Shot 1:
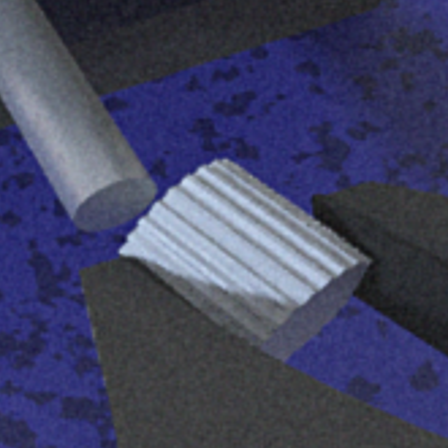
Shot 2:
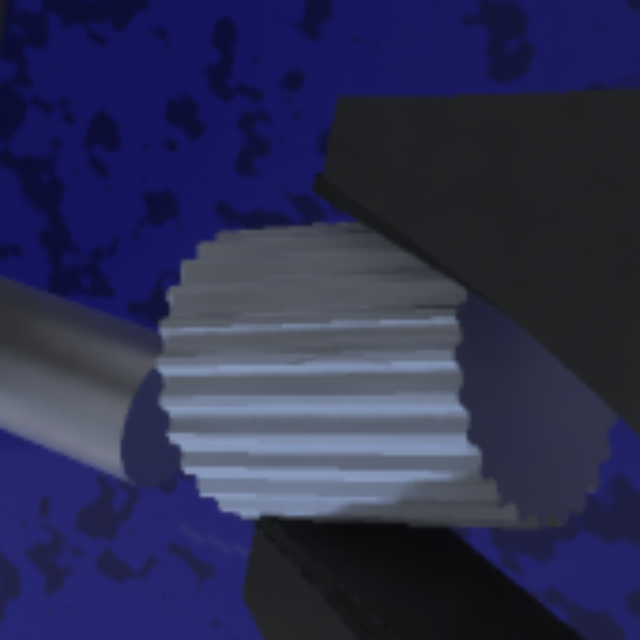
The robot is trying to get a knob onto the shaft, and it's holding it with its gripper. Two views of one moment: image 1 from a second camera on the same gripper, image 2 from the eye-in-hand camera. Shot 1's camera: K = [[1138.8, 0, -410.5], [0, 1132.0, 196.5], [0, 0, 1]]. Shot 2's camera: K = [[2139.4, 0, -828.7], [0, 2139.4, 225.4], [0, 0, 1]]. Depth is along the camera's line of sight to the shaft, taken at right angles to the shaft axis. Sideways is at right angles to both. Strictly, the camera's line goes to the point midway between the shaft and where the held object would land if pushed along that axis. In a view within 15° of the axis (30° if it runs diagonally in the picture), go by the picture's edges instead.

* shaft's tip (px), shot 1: (114, 205)
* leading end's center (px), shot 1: (173, 220)
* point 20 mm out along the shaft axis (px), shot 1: (211, 362)
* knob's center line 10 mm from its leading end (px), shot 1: (255, 283)
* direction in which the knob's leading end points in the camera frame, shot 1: [-0.51, -0.62, 0.60]
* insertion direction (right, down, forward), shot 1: [-0.18, -0.76, 0.62]
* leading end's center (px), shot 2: (242, 373)
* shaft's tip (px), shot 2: (168, 416)
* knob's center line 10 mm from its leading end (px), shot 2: (423, 370)
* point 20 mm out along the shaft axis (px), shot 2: (520, 553)
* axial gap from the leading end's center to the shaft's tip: 4.0 mm
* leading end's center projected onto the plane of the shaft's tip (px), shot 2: (177, 350)
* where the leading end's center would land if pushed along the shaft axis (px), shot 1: (154, 191)
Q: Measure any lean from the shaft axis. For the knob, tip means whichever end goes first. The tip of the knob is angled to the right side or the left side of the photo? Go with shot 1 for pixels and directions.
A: It is angled to the left side.
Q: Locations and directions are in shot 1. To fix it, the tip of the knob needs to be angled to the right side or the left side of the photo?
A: It needs to be angled to the right side.
